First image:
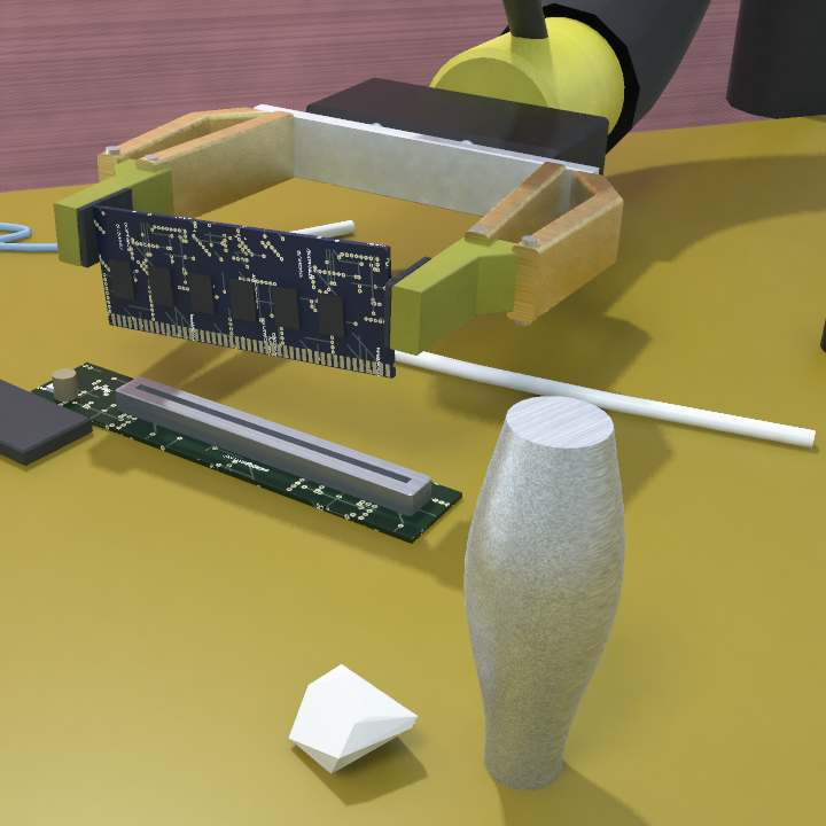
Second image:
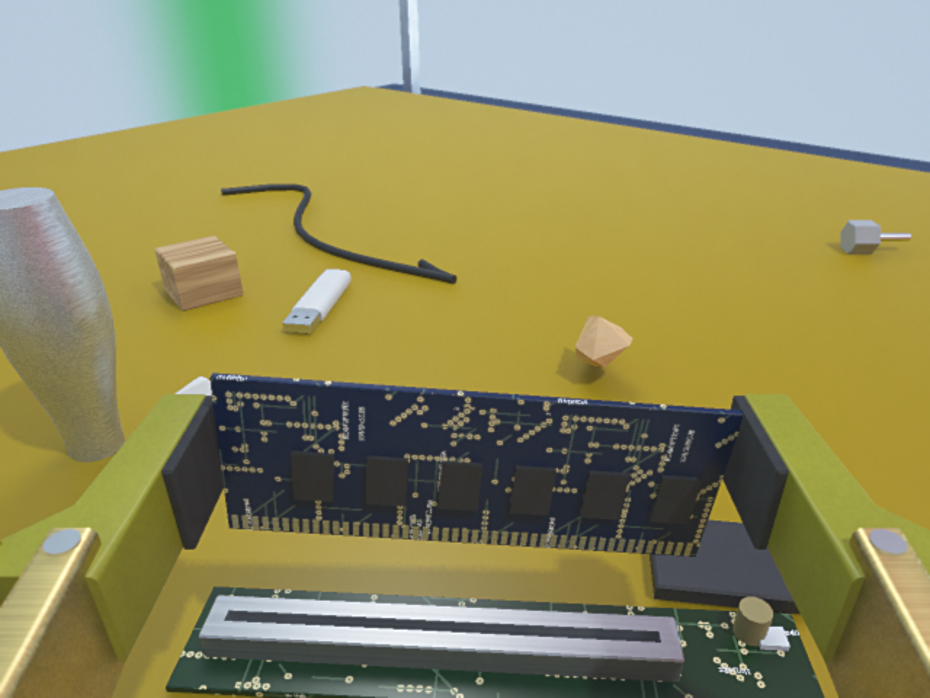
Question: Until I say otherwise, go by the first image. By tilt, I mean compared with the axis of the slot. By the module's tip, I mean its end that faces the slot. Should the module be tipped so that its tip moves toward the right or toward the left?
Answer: Its tip should move toward the left.
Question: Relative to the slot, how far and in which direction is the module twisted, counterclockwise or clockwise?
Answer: It's twisted 3.4° counterclockwise.
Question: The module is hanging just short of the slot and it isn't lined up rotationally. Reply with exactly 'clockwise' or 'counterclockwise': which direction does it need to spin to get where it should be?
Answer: clockwise
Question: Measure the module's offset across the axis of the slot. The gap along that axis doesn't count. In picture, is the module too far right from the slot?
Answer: No
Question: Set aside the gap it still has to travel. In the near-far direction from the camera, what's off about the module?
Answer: It's too far from the camera.
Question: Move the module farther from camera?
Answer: No
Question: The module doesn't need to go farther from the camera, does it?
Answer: No, it doesn't.
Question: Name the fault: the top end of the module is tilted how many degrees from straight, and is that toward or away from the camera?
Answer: 2.9 degrees away from the camera
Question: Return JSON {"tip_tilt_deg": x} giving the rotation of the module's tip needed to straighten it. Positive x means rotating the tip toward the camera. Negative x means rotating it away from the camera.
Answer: {"tip_tilt_deg": -2.9}
